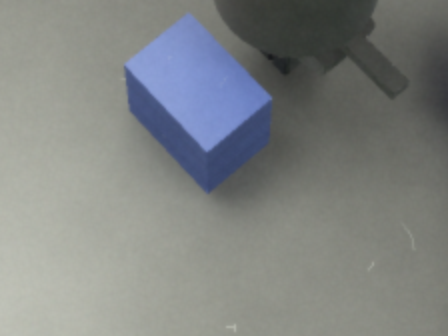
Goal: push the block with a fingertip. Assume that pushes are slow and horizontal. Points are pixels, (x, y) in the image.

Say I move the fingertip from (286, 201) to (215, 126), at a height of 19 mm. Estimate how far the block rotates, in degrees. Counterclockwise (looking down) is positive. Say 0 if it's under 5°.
0
